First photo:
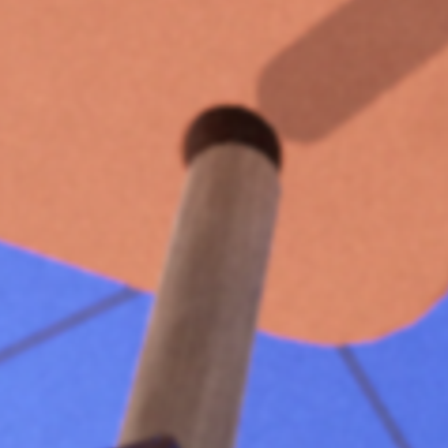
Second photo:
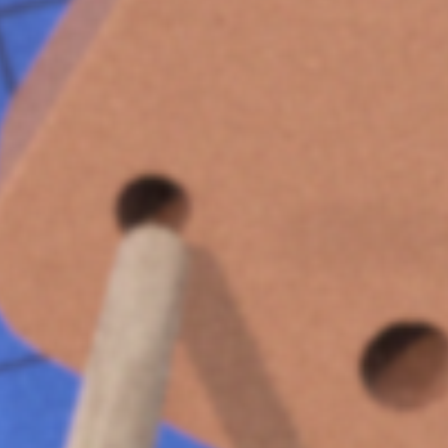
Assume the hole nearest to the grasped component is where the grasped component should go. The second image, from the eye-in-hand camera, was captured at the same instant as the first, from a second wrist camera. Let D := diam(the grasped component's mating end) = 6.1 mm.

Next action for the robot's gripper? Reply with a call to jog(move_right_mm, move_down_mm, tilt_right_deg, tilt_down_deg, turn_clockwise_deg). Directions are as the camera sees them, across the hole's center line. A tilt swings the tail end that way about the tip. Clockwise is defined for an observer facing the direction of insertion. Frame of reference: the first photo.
jog(-1.6, 0.3, -7, -5, 0)
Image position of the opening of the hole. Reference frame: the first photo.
(232, 153)
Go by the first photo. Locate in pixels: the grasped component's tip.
(234, 185)
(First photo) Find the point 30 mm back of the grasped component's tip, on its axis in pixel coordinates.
(181, 425)
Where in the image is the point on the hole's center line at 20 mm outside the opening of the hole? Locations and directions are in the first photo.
(157, 265)
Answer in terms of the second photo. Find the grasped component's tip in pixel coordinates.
(154, 257)
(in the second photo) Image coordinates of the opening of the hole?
(153, 212)
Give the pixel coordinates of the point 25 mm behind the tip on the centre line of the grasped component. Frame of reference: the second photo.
(121, 406)
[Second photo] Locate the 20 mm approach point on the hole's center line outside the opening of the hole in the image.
(159, 297)
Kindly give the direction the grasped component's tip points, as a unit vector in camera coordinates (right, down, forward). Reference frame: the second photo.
[0.00, -0.56, 0.83]
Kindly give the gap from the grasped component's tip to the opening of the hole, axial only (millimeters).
7 mm
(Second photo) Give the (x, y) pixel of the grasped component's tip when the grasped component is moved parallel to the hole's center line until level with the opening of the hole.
(152, 230)
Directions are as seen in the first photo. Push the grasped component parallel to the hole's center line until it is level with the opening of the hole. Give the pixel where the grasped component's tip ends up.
(256, 150)
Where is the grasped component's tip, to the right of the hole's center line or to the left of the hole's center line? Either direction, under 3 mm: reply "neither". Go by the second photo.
neither
